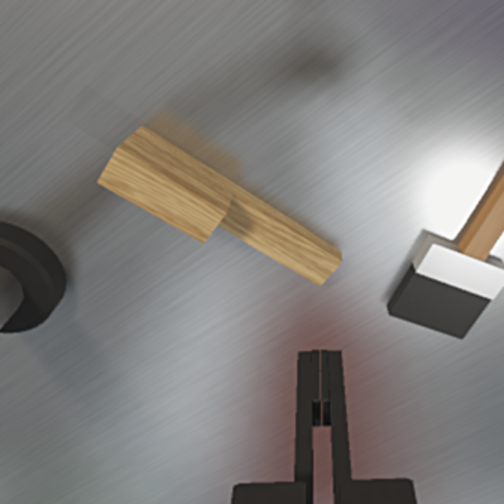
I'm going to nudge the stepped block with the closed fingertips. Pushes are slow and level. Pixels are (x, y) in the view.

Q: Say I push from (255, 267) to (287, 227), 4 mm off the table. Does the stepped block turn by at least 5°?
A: Yes.

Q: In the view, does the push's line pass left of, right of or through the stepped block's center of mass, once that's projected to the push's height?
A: Right of it

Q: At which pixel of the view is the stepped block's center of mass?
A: (207, 201)

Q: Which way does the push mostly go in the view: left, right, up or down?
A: up
